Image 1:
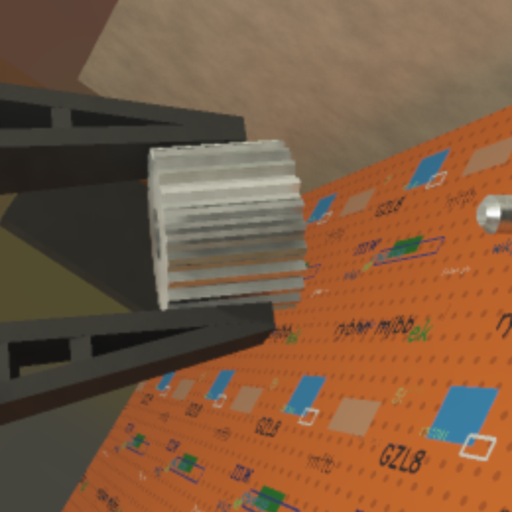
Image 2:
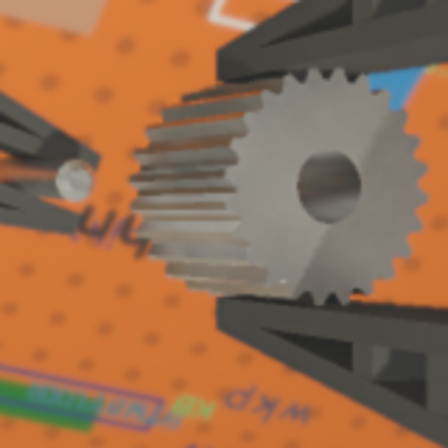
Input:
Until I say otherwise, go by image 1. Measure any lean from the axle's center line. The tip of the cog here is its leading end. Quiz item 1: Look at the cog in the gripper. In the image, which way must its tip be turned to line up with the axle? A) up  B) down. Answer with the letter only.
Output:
B
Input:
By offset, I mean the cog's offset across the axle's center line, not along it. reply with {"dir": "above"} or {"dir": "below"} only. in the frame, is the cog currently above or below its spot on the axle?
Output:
{"dir": "below"}
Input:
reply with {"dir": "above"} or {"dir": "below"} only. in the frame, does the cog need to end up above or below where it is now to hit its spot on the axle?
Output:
{"dir": "above"}
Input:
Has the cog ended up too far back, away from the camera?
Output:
Yes
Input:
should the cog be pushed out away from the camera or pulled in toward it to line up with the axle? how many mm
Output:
pulled in toward the camera, 4.1 mm
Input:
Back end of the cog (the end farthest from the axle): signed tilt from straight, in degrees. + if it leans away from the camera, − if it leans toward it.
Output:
3°
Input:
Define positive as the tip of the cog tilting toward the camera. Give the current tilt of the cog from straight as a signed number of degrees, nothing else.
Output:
3
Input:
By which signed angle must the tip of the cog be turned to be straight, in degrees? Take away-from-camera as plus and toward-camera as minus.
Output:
+3°
